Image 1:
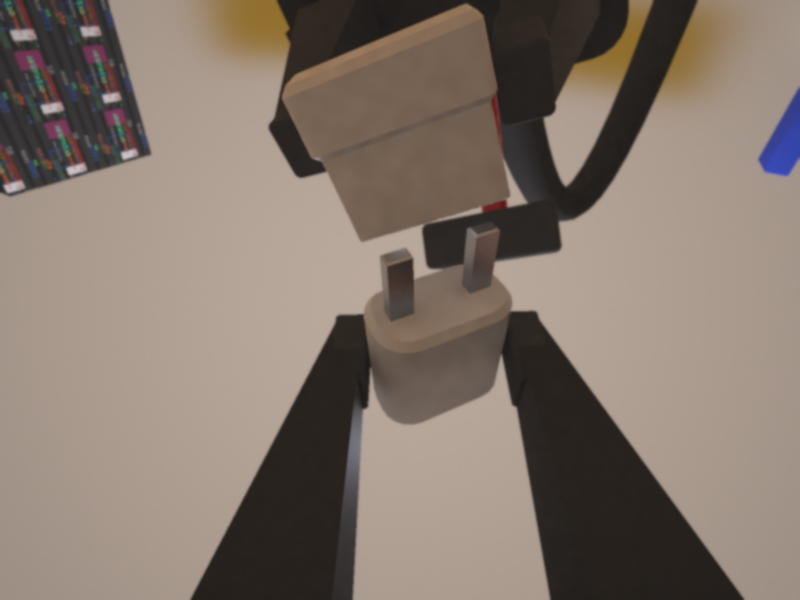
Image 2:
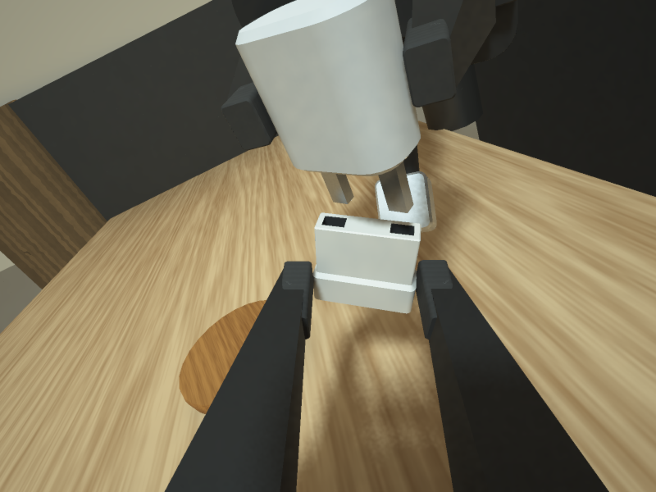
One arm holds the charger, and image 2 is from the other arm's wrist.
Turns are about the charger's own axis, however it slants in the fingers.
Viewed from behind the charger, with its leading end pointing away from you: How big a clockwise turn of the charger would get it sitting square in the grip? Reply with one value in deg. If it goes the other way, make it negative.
-24
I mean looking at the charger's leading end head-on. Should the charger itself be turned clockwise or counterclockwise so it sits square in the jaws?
clockwise
